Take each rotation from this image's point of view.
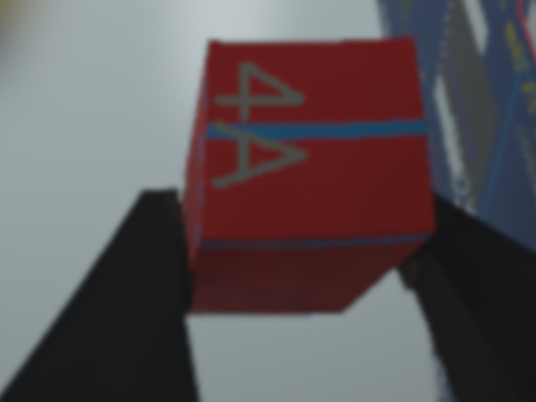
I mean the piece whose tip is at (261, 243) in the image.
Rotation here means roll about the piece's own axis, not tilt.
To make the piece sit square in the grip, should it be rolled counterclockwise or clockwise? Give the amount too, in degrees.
5° counterclockwise
